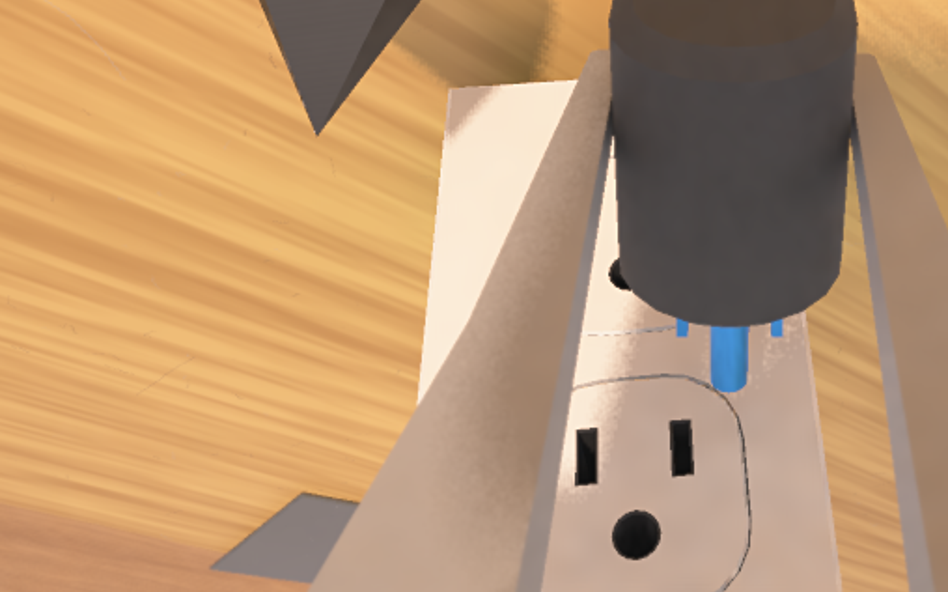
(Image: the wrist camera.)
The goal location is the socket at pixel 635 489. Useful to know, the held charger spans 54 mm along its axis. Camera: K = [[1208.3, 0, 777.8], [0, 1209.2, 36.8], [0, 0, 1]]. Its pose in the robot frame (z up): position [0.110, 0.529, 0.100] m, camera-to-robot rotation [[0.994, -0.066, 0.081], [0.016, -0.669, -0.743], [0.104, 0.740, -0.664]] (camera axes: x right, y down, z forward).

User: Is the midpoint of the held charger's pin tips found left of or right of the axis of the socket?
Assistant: Right

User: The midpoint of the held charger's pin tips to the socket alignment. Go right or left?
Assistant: Left

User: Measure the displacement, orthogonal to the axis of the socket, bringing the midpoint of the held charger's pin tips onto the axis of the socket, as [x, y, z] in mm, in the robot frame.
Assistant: [-13.6, 0.0, 13.2]

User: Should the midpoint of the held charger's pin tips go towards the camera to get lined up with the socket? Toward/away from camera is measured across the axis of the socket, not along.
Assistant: Yes

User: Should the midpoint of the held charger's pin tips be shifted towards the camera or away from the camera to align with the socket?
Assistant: Towards

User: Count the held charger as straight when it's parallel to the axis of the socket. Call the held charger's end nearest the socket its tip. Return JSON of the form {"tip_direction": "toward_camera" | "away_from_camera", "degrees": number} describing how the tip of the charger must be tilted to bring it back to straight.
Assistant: {"tip_direction": "away_from_camera", "degrees": 19}

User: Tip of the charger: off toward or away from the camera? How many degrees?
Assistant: Toward, 19°

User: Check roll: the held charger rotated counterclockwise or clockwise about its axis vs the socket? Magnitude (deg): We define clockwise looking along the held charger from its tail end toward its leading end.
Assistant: 5 deg clockwise

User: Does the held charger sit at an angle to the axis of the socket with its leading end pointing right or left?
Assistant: Left

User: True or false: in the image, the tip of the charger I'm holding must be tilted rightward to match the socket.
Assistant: True

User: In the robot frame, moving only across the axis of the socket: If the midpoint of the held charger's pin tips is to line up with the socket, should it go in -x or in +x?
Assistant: -x

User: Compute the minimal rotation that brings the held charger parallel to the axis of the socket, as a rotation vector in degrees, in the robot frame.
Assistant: [19, 0, 3]
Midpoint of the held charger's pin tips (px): [729, 349]
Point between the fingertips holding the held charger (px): [733, 64]
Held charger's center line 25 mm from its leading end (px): [731, 196]
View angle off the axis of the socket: 22 deg
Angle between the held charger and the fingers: 90 deg
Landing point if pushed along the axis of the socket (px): [730, 387]
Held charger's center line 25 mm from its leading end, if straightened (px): [726, 248]
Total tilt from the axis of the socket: 19 deg
